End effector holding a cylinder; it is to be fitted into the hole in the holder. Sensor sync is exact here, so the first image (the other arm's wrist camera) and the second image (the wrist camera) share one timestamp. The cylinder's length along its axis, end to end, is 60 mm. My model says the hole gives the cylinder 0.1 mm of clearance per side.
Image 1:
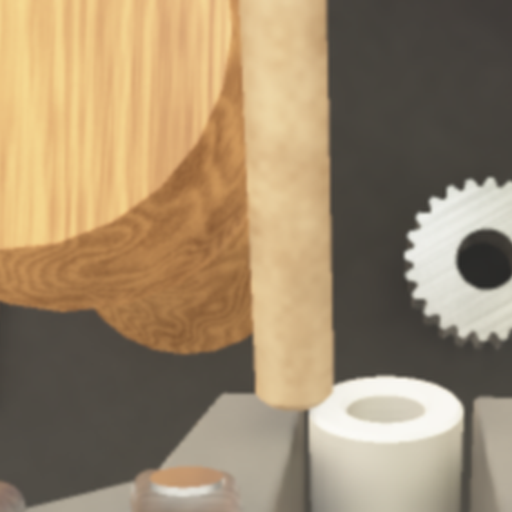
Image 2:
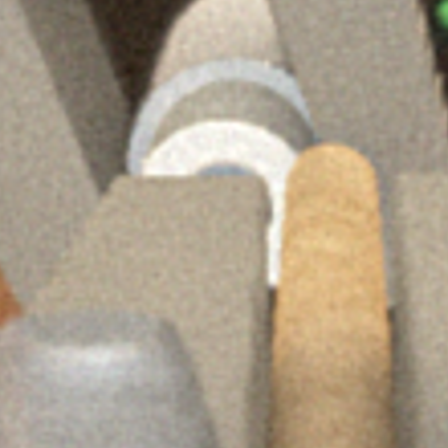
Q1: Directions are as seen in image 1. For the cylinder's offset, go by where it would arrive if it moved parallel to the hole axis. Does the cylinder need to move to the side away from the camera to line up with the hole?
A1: No

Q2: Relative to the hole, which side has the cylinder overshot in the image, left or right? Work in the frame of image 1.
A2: Left

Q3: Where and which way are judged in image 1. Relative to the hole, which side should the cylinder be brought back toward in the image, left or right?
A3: Right

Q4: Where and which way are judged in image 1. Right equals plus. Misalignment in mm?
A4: -7.2 mm
